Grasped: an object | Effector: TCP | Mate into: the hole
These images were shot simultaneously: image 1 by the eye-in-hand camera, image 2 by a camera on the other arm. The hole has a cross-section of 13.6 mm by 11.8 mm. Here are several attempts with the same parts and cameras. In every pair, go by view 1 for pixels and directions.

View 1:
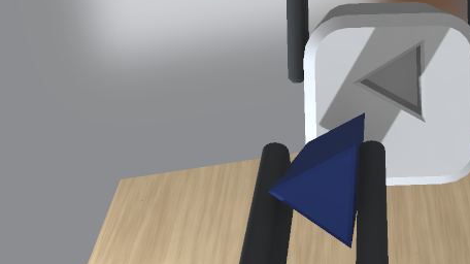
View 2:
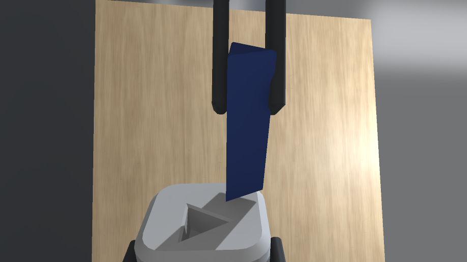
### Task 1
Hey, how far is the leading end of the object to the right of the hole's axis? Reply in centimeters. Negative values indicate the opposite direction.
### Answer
-1.06
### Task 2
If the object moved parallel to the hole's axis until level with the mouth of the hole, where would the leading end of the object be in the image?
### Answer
(345, 140)

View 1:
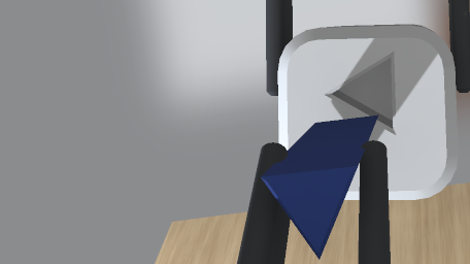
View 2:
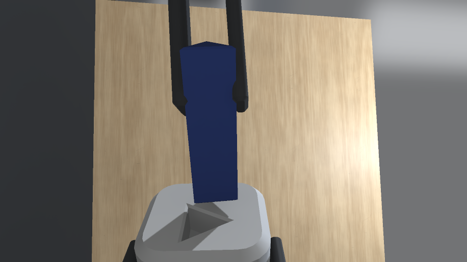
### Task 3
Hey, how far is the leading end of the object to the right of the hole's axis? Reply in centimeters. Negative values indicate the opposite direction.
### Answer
-0.39
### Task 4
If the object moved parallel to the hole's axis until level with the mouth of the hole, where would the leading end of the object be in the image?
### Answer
(351, 134)

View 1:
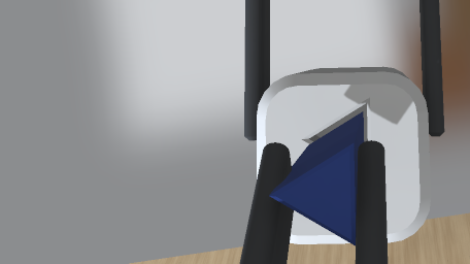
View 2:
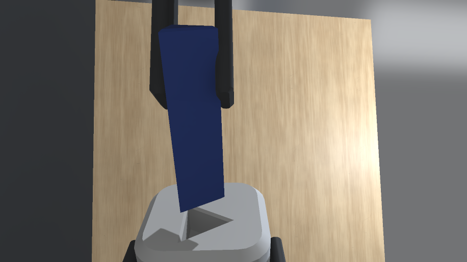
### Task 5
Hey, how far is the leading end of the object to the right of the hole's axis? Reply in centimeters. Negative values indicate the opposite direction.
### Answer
0.00
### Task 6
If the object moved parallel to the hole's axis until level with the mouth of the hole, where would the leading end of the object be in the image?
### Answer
(347, 138)

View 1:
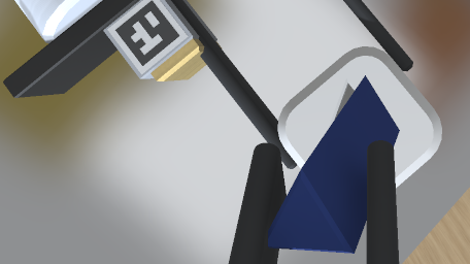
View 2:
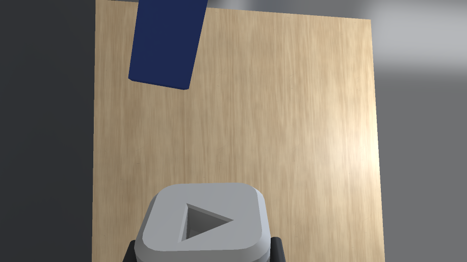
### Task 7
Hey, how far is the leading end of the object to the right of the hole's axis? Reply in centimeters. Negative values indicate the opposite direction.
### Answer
0.44
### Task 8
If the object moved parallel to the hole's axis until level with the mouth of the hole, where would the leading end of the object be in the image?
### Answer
(370, 96)

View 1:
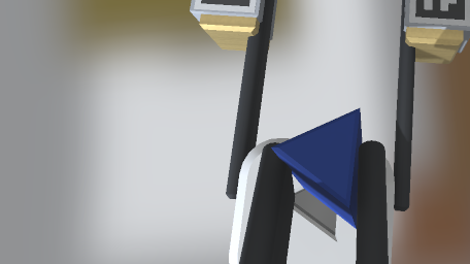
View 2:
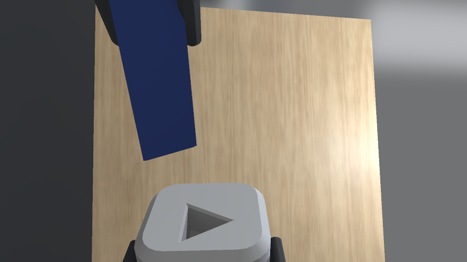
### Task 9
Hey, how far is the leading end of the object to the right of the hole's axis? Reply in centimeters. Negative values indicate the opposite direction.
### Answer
0.58
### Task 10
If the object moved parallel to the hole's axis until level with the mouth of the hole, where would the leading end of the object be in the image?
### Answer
(346, 192)
